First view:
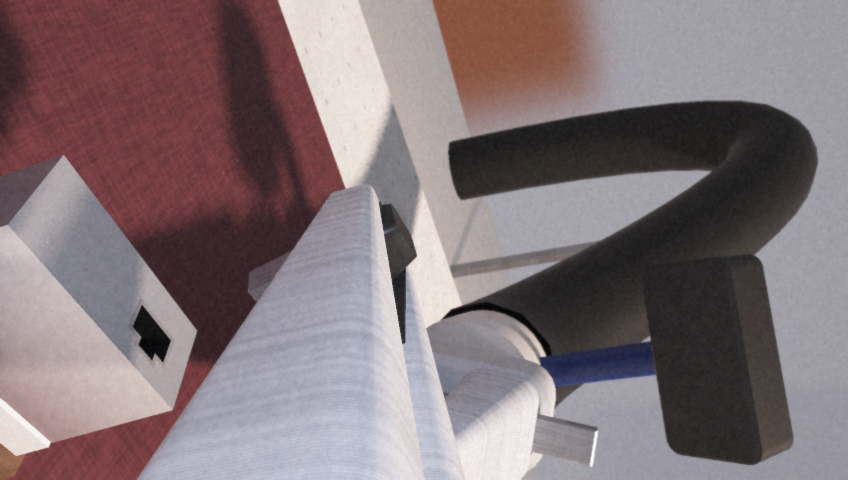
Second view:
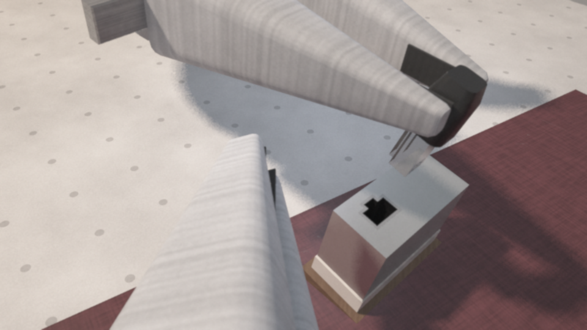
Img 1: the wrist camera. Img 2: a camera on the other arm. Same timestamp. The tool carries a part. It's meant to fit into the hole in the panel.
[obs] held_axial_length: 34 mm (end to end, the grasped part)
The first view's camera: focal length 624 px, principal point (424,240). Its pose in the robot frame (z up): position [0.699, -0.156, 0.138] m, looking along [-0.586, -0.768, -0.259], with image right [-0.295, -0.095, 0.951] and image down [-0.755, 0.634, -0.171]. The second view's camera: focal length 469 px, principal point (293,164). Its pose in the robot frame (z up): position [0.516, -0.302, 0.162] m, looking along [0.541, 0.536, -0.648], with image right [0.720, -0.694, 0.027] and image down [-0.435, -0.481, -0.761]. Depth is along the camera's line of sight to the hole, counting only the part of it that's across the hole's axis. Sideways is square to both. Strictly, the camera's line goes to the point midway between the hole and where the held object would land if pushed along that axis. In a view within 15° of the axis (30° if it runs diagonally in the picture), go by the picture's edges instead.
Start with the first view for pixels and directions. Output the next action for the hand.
Tilt the part's tail end 10° down in the image, pivoting on its tip. Roll it 3° clockwise, as seen from its tail end. Move the part 0.6 mm towards the camera. Then push it straight in.
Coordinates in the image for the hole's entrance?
(152,333)
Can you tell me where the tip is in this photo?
(263,299)
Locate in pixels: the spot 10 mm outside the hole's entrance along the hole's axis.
(193,321)
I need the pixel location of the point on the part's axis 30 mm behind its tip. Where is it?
(386,238)
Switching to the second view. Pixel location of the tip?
(405,163)
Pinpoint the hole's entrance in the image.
(380,211)
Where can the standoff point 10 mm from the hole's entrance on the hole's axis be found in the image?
(388,193)
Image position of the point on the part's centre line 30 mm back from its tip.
(459,90)
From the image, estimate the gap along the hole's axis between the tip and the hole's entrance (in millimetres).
26.3 mm
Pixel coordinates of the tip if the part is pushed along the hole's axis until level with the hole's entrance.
(381,212)
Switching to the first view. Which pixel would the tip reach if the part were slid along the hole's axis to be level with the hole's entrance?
(153,331)
